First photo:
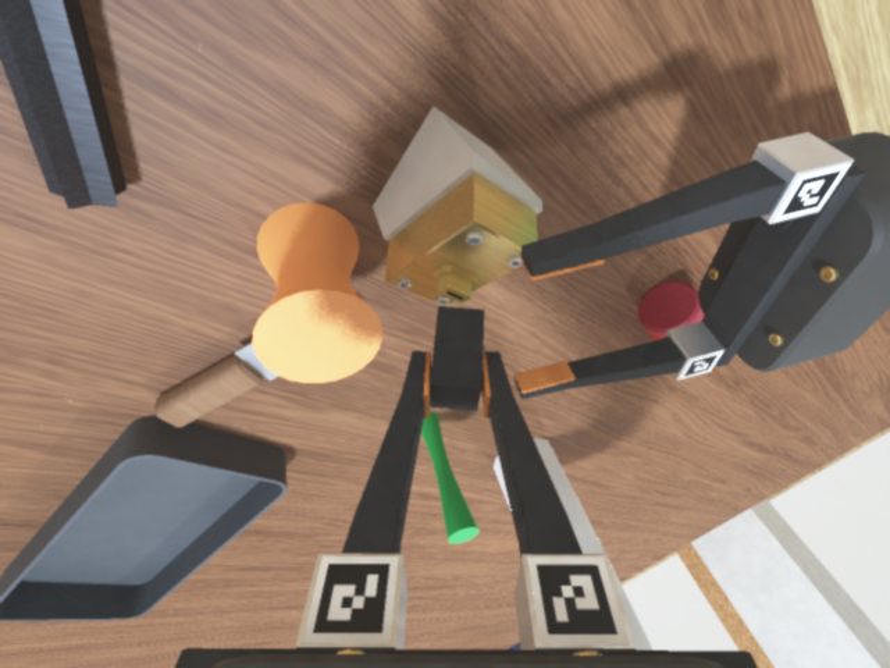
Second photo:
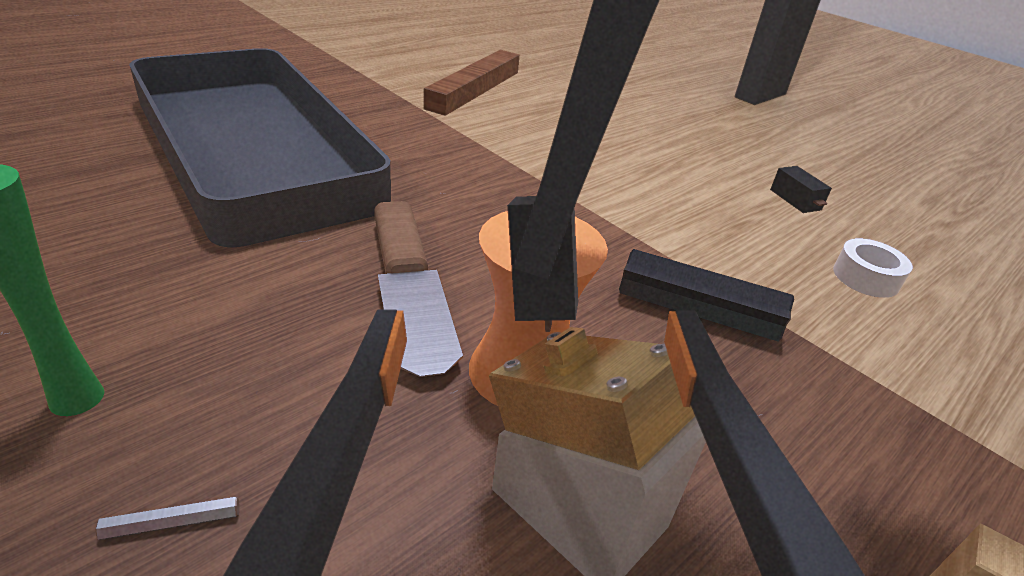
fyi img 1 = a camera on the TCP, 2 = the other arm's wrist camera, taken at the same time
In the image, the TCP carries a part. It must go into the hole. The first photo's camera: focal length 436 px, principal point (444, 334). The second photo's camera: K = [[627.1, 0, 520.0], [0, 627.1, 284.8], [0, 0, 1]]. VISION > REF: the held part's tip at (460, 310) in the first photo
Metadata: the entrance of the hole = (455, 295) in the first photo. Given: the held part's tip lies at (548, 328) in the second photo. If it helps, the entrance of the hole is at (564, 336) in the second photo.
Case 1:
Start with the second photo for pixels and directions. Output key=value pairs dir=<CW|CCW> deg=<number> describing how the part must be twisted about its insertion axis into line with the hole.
dir=CW deg=38
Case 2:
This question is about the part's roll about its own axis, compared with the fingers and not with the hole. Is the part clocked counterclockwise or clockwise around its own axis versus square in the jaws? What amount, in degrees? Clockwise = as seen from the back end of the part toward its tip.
clockwise, 2°
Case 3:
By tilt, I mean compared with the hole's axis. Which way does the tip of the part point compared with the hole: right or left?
Left
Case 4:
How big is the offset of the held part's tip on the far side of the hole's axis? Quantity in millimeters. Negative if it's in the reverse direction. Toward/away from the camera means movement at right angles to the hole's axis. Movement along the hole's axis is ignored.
-2
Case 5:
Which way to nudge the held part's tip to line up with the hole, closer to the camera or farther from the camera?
farther
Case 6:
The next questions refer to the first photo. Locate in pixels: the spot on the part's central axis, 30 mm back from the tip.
(455, 382)
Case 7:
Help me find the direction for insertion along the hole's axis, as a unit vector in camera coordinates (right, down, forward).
[0.04, -0.92, 0.39]
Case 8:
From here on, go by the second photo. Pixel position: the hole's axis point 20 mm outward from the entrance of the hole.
(547, 270)
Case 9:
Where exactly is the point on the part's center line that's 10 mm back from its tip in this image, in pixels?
(546, 293)
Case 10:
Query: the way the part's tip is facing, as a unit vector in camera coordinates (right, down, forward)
[0.06, 0.96, 0.26]
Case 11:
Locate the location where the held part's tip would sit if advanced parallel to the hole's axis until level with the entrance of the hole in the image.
(552, 341)
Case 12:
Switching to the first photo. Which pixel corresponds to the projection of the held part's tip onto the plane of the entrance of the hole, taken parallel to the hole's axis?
(461, 300)
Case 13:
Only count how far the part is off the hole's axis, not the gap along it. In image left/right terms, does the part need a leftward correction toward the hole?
Yes
